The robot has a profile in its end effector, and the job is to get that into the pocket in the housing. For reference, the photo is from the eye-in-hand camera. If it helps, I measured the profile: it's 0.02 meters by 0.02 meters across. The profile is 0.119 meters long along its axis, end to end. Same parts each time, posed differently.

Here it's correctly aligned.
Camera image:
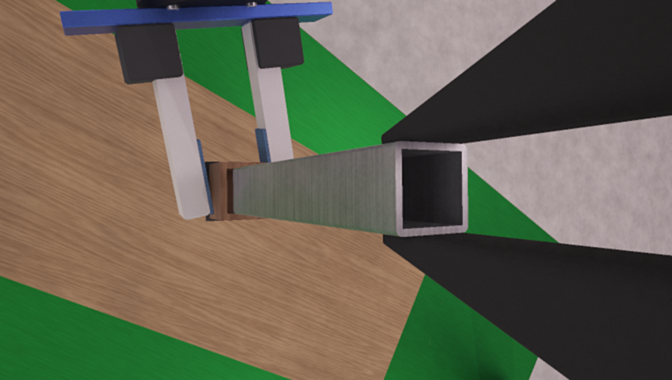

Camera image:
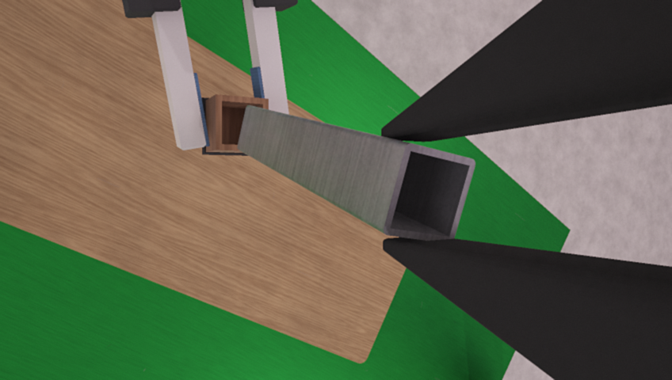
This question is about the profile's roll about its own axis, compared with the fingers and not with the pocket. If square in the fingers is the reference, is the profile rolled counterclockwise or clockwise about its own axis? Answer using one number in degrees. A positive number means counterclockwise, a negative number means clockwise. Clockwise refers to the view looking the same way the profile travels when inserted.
-10
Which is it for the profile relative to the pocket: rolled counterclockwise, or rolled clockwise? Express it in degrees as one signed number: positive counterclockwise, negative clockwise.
-10
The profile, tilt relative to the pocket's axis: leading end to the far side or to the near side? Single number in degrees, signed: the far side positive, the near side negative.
5
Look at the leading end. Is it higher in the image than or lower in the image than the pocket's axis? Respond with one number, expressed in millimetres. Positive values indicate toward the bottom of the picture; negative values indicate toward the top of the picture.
6
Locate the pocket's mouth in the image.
(243, 123)
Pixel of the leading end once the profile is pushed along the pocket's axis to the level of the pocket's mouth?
(246, 136)

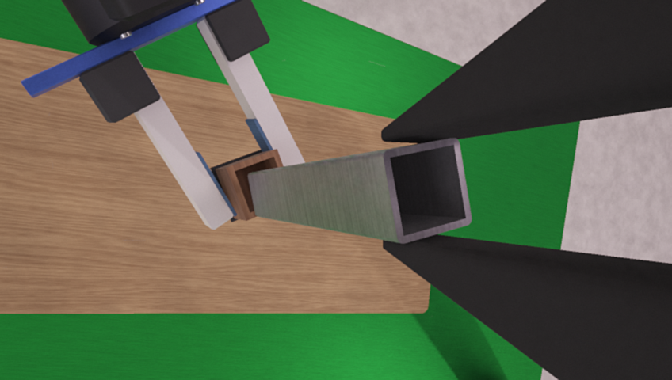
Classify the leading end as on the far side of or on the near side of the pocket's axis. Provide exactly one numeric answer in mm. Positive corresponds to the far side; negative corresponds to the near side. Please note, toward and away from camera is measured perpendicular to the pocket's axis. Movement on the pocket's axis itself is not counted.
1
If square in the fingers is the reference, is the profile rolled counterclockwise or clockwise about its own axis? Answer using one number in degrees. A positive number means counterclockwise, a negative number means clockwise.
11
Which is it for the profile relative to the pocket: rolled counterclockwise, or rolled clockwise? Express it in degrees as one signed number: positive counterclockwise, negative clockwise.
-10
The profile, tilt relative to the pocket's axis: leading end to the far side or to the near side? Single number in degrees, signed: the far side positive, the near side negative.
4
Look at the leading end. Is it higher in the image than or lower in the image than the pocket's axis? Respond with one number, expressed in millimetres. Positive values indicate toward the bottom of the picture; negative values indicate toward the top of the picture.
3
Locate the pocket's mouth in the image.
(262, 184)
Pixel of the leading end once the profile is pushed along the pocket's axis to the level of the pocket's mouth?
(265, 191)

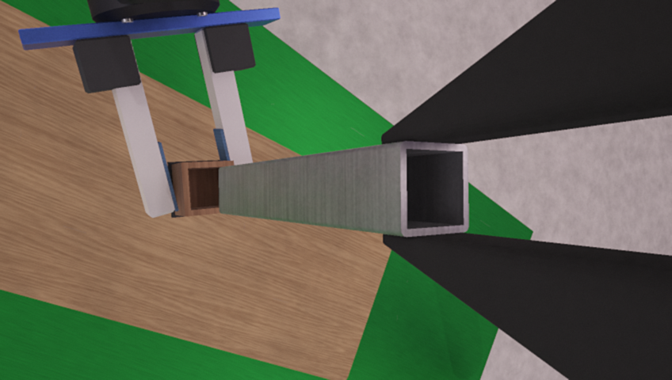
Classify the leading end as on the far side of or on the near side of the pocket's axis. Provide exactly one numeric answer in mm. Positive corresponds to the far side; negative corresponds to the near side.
3
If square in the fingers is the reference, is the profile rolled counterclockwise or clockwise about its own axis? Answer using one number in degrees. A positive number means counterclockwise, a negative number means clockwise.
0
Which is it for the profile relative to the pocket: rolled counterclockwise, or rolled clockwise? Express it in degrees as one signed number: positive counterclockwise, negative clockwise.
-3
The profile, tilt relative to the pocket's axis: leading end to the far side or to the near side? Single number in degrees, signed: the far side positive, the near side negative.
0
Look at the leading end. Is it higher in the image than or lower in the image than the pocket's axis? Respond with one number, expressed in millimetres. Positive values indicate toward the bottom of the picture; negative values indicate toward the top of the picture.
1
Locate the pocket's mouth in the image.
(210, 187)
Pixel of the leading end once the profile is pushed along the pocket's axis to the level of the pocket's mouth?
(216, 190)

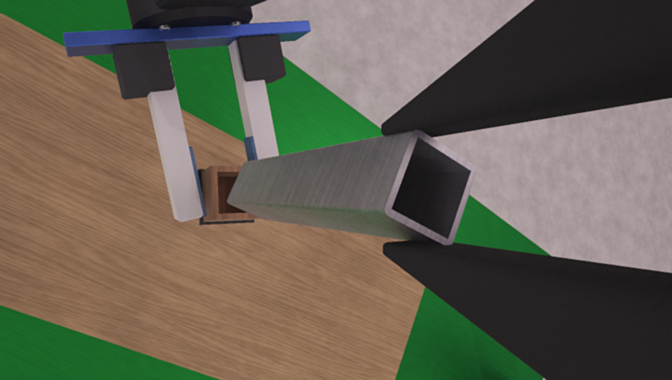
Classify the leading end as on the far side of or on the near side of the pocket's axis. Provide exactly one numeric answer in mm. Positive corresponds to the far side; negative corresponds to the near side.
-1
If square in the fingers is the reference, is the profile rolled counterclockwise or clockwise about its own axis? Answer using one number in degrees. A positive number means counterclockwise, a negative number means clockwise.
-25
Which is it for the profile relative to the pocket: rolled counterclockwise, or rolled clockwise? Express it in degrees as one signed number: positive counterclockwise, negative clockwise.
-25
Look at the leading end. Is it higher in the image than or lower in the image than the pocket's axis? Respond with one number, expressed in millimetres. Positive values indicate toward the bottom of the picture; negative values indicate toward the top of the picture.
2
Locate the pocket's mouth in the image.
(238, 192)
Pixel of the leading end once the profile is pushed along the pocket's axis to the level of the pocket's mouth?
(238, 196)

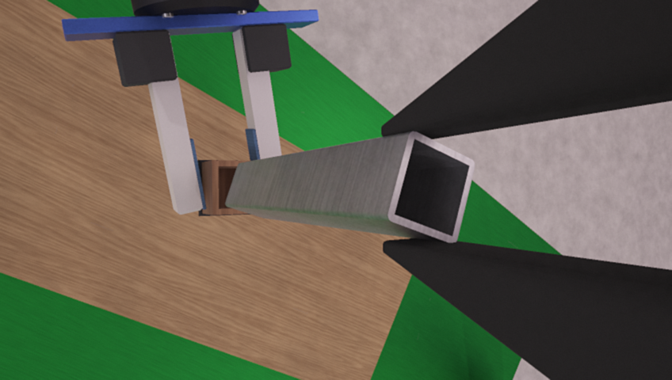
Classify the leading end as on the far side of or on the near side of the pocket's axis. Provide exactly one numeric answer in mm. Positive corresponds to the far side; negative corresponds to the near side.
-2
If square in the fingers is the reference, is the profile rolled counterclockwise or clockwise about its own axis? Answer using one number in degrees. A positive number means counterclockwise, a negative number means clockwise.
-19
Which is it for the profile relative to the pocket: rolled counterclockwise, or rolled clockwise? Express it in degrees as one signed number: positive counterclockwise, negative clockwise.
-19
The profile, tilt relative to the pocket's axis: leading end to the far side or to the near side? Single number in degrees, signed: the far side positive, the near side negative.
0
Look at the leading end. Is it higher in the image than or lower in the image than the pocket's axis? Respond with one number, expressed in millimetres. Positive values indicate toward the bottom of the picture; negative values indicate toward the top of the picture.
2
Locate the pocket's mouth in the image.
(239, 187)
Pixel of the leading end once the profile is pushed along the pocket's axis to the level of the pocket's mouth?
(235, 191)

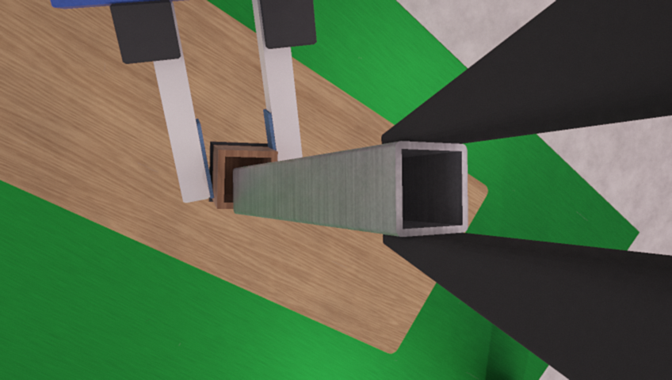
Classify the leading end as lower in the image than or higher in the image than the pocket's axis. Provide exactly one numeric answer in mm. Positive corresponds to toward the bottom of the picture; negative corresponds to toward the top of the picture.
4
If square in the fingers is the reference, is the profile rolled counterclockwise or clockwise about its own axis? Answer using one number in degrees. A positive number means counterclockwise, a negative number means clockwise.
0
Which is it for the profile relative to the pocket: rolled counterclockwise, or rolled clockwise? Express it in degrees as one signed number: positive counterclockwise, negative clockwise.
0
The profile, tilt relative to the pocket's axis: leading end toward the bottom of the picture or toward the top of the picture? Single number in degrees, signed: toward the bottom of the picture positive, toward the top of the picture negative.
10
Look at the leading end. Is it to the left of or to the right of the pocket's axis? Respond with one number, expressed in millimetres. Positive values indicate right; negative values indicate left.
3
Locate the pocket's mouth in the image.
(247, 179)
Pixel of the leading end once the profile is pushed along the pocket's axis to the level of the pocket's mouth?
(254, 189)

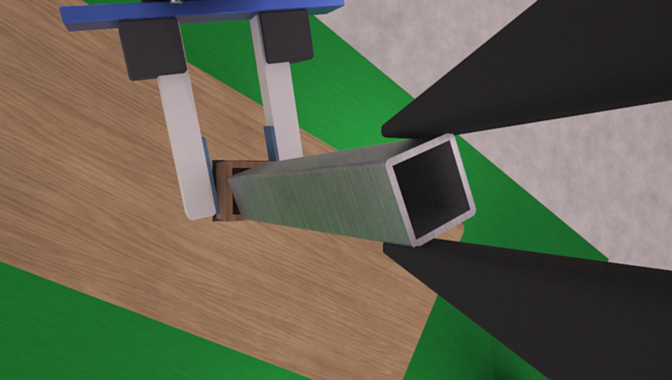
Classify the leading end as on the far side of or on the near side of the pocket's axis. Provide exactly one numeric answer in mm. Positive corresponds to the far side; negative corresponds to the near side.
0
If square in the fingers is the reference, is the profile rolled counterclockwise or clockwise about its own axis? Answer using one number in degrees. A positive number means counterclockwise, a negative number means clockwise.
21
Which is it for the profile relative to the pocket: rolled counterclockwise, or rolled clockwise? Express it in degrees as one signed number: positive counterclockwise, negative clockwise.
21
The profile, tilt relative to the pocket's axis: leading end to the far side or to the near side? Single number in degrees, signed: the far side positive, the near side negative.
-3
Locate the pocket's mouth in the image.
(255, 190)
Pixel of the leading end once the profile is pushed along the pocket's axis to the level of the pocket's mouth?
(255, 190)
